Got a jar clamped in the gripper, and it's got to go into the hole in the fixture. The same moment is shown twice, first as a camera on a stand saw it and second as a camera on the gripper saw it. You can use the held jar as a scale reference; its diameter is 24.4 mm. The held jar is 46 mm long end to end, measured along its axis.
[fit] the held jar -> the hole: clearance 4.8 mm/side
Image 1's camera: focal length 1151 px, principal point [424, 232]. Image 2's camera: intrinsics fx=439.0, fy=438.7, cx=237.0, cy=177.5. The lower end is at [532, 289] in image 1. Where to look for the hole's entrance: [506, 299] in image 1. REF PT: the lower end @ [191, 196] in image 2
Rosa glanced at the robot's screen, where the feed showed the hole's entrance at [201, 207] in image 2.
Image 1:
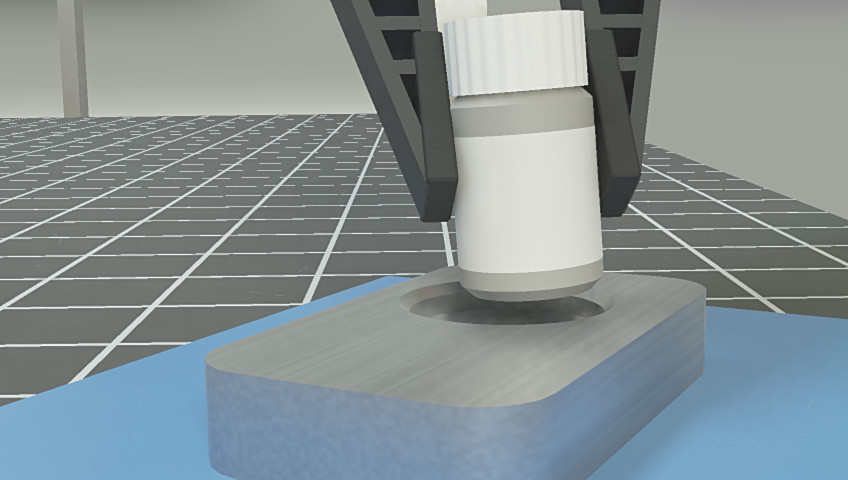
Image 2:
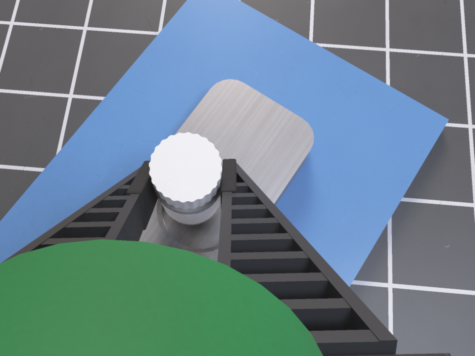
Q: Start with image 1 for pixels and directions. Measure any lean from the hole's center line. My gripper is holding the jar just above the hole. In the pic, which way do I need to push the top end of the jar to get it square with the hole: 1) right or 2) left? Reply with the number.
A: 1
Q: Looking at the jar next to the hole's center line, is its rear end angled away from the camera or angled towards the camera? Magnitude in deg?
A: Away, 1°
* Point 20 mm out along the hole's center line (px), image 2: [196, 195]
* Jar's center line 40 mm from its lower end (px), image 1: [515, 53]
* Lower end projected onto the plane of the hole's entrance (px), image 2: [192, 198]
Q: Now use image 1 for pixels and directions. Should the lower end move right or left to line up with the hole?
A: Left
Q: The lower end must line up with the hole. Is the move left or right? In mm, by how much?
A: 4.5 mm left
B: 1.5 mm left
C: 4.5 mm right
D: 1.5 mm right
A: A
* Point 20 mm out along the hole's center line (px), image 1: [506, 185]
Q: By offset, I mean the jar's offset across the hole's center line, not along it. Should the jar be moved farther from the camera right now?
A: Yes
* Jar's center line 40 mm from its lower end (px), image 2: [186, 171]
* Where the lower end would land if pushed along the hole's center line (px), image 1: [532, 304]
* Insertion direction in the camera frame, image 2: [0.01, 0.29, 0.96]
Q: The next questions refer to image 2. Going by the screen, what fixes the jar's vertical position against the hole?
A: Bring it lower
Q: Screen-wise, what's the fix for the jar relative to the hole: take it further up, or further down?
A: Take it further down on the screen.
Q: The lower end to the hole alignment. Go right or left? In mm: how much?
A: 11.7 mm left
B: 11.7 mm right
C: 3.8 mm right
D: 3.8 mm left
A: C
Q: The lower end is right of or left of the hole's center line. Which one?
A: Left
